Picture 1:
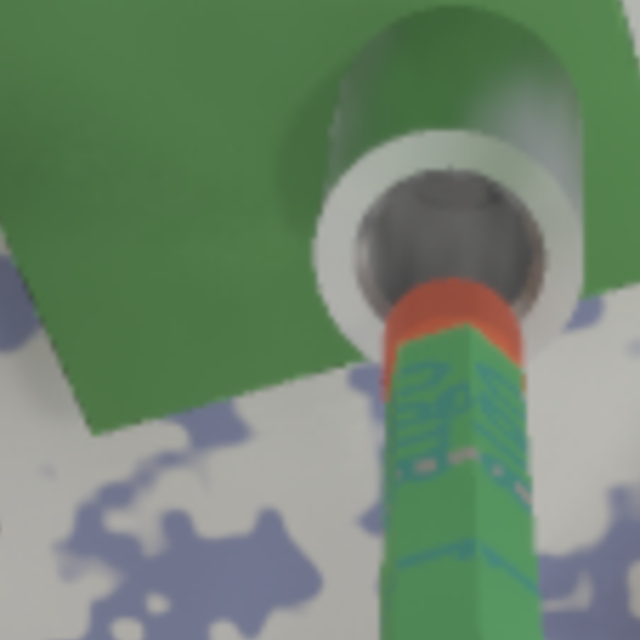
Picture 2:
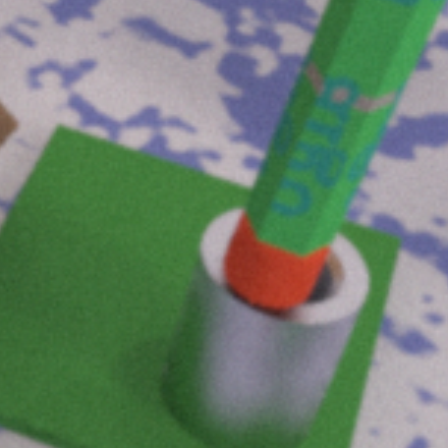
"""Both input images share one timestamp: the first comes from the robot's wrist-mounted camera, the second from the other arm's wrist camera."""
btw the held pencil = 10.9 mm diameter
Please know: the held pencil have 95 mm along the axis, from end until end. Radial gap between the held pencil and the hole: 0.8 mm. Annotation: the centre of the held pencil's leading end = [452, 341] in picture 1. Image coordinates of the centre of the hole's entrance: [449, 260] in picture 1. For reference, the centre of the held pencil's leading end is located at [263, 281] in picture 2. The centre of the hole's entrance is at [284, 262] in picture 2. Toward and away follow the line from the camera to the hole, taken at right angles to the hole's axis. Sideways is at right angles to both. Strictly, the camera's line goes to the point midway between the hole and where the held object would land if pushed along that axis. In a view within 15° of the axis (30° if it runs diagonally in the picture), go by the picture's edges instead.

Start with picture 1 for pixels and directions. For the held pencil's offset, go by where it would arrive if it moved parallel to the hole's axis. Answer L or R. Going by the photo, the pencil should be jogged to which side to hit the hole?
L

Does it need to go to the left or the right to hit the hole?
left
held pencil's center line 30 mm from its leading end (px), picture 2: [346, 91]

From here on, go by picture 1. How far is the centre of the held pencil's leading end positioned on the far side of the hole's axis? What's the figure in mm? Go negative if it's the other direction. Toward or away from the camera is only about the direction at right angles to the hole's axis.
6.1

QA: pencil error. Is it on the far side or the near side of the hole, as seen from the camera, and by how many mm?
Far side, 6.1 mm
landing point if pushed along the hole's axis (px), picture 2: [261, 287]

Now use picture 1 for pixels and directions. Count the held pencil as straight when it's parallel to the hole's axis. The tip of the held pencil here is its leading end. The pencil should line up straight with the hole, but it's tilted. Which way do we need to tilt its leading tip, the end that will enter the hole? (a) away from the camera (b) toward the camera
b

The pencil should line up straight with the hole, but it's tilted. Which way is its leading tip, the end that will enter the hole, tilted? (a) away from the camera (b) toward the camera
a
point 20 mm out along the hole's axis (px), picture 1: [441, 378]

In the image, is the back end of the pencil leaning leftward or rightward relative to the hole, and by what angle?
Rightward, 2°

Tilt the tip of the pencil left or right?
Right
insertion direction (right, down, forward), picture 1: [-0.01, -0.62, 0.78]
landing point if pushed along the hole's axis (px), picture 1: [452, 334]
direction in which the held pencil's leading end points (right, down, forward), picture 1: [-0.05, -0.57, 0.82]
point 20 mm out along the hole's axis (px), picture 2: [327, 143]

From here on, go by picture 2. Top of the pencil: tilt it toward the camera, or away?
Toward

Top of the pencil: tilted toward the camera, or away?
Away
